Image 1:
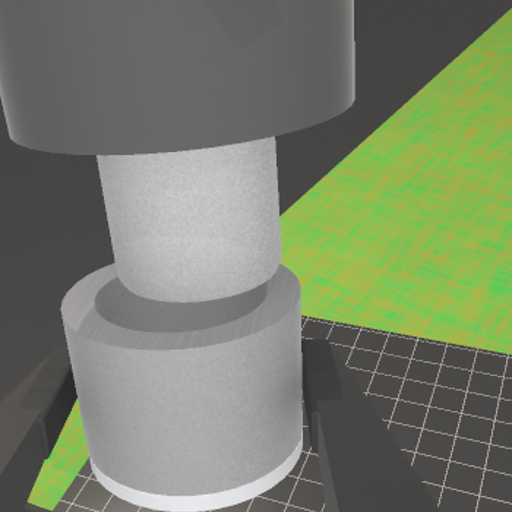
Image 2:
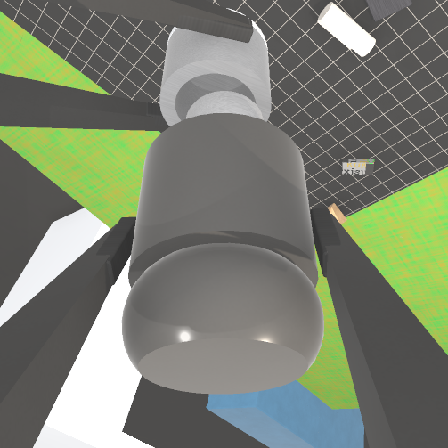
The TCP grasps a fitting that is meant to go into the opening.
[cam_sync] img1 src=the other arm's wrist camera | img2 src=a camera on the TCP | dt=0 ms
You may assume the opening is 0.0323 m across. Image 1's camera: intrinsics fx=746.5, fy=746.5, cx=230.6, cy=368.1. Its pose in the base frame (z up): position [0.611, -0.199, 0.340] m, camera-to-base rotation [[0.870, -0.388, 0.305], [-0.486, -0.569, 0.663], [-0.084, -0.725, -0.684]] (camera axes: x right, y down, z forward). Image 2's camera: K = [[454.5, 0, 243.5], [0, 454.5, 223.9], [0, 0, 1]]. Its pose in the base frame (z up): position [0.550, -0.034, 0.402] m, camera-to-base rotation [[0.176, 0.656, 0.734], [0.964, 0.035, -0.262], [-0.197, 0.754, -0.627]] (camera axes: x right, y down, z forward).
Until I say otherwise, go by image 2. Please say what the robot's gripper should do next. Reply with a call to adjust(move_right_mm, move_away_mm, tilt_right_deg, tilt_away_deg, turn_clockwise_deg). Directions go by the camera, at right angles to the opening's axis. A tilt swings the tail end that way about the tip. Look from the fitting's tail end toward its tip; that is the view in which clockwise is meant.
adjust(-3.8, -4.6, -1, 2, 0)
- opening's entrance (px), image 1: [181, 292]
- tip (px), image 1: [200, 268]
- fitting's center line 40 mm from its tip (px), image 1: [174, 41]
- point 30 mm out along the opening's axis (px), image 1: [164, 127]
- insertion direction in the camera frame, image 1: [0.06, 0.86, 0.50]
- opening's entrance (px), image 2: [215, 107]
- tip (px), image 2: [224, 120]
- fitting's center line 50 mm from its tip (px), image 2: [224, 220]
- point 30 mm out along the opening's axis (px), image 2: [213, 163]
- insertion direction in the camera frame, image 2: [-0.01, -0.83, 0.56]
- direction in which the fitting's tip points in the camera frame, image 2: [-0.02, -0.81, 0.58]
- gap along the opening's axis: 2.5 mm
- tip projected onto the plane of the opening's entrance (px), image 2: [224, 116]
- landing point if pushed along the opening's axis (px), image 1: [201, 281]

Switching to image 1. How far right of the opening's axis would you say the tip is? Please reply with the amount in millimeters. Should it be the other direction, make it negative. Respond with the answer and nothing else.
+4.0
